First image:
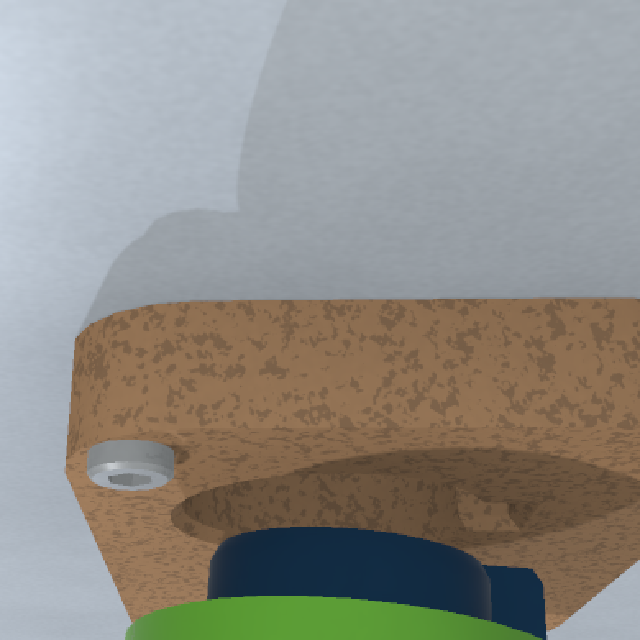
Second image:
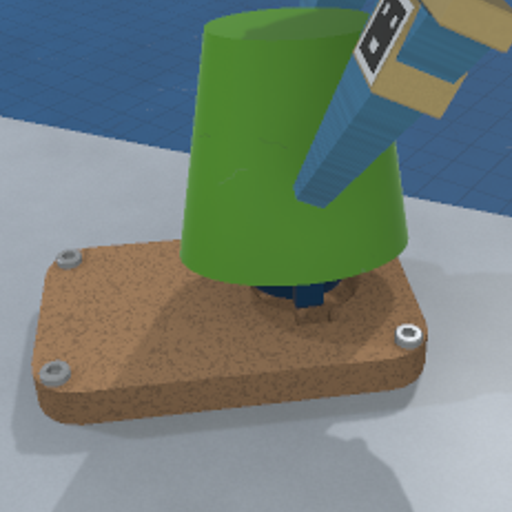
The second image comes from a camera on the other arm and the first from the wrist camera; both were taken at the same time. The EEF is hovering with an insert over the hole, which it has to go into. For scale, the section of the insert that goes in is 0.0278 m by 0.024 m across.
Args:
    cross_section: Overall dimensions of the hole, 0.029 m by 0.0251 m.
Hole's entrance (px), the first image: (327, 518)
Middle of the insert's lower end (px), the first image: (349, 562)
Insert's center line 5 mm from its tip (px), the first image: (347, 625)
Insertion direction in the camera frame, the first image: [0.00, -0.81, 0.59]
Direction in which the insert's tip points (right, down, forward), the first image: [0.09, -0.81, 0.59]
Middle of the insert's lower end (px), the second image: (295, 272)
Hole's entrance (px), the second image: (304, 277)
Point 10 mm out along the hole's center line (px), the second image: (304, 243)
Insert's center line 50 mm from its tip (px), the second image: (292, 73)
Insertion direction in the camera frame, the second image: [0.01, 0.85, 0.52]
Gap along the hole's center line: 3.0 mm
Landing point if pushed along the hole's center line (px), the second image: (295, 282)
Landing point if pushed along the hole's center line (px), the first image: (346, 525)

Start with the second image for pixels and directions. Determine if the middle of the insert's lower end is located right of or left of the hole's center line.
Left

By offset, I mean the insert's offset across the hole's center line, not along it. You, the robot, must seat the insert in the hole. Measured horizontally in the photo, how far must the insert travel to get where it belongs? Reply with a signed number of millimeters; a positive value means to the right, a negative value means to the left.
+2.2 mm

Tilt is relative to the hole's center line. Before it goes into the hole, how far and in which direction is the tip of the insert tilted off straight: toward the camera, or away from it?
5° toward the camera

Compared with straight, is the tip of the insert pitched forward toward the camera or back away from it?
The tip is pitched forward toward the camera.

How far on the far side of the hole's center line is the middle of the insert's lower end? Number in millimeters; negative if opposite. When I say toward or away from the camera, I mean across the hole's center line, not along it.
-2.2

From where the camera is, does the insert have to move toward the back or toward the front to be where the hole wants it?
back

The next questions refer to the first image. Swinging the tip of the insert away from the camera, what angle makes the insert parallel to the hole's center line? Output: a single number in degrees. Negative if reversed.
-1

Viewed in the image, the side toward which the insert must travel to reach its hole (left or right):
Left

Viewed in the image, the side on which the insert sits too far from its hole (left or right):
Right
